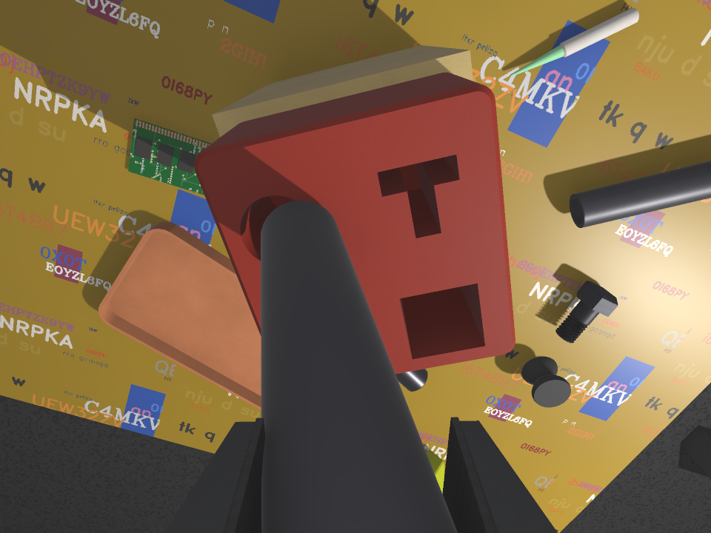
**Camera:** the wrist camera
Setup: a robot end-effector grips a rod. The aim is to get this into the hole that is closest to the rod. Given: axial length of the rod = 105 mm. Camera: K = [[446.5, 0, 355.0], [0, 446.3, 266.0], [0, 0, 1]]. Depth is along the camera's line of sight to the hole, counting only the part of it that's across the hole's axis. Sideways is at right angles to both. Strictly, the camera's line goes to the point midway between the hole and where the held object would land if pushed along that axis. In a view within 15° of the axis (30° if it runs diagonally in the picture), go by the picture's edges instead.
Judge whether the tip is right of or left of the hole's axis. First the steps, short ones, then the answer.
Tip at (299, 234), hole at (278, 232)
Gap along the axis ≈ 1.9 mm
Pushed straight in, it lands at (300, 232)
Its miss has a component of 20.6 px right
Scale that way ≈ 3.44 px/mm
Offset = 20.6 / 3.44 = 6.0 mm
Answer: right

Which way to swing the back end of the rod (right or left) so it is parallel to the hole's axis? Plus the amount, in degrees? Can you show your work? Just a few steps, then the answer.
Tip at (299, 234)
50 mm back along its center line: (319, 338)
If it were straight, that would be at (270, 337)
The difference has a component of 46.8 px right
At about 5.2 px/mm, that's 46.8 / 5.2 = 9.0 mm
Its back end leans asin(9.0 / 50) = 10° that way, so its tip points left
Answer: left, 10°

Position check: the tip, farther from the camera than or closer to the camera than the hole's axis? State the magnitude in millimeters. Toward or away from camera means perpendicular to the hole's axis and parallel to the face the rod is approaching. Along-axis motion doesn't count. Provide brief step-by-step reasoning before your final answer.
Tip at (299, 234), hole at (278, 232)
Gap along the axis ≈ 1.9 mm
Pushed straight in, it lands at (300, 232)
Its miss has a component of 7.1 px closer to the camera
Scale that way ≈ 3.1 px/mm
Offset = 7.1 / 3.1 = 2.3 mm
Answer: closer, 2.3 mm

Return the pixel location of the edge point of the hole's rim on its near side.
(289, 198)

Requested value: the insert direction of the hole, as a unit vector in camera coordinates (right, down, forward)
[0.00, -0.45, 0.89]

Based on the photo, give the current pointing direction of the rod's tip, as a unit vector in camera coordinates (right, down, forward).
[-0.19, -0.46, 0.87]
